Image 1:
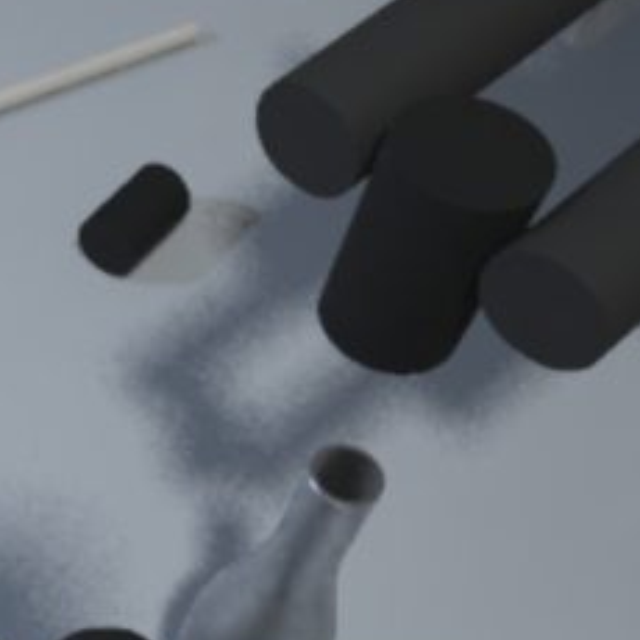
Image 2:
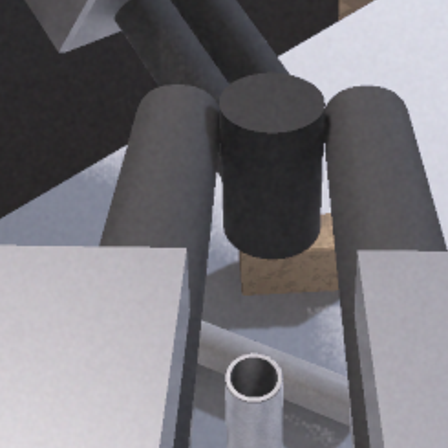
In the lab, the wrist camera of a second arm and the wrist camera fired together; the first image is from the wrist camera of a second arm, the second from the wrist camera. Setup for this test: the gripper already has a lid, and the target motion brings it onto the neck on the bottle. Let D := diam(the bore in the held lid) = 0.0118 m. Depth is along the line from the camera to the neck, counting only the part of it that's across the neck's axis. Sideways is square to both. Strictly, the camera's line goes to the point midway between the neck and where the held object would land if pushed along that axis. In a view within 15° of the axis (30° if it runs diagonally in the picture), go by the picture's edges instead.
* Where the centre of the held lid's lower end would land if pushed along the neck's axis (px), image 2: [271, 358]
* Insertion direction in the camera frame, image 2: [0.02, 0.88, 0.48]
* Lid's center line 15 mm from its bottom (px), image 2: [271, 150]
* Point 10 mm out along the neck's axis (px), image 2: [253, 336]
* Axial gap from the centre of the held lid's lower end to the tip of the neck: 31 mm
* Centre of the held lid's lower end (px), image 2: [271, 225]
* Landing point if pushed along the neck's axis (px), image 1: [310, 475]
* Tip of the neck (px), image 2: [253, 376]
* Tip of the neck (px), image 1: [347, 474]

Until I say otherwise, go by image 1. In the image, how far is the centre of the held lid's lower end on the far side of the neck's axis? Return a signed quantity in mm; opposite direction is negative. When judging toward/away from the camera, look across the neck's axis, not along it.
-3

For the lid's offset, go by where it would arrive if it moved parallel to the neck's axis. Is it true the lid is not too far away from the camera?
Yes
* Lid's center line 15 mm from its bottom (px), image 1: [437, 221]
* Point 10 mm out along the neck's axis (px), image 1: [371, 430]
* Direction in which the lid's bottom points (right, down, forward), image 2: [0.02, 0.88, 0.48]
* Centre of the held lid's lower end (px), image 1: [387, 320]
